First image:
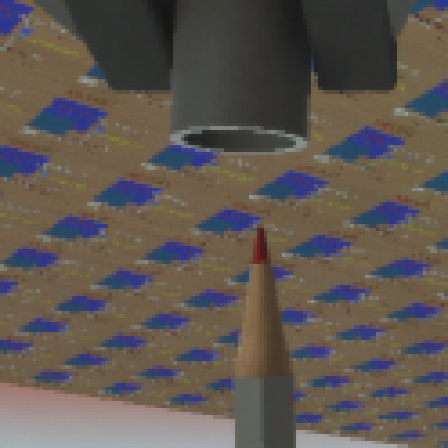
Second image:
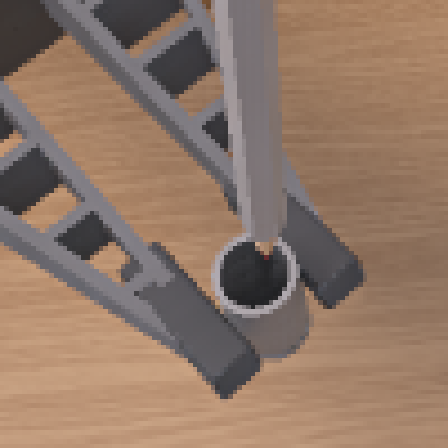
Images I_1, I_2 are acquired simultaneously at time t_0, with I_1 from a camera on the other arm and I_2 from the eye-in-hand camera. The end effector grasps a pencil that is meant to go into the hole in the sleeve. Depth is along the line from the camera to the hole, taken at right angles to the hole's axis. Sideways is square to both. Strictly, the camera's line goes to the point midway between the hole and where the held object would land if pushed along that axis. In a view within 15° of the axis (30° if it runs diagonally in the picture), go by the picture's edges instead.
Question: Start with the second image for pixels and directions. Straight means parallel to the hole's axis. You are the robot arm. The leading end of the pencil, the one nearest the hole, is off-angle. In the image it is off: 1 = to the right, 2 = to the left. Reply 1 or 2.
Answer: 2

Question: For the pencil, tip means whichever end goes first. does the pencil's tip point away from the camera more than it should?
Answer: yes

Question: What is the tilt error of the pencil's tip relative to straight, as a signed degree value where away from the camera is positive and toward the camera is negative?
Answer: +2°

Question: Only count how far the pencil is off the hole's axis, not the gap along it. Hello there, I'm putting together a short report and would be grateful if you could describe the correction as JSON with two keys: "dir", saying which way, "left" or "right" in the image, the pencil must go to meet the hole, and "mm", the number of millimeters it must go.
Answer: {"dir": "left", "mm": 3.2}

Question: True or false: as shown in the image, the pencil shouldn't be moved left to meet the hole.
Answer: False

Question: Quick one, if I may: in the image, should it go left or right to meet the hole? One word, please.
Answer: left

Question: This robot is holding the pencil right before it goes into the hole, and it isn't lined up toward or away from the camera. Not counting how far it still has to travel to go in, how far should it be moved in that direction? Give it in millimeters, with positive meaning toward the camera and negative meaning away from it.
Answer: -1.5 mm

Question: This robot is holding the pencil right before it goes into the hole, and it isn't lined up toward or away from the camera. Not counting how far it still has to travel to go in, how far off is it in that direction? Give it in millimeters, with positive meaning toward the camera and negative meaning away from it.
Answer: +1.5 mm

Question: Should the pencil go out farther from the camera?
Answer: Yes
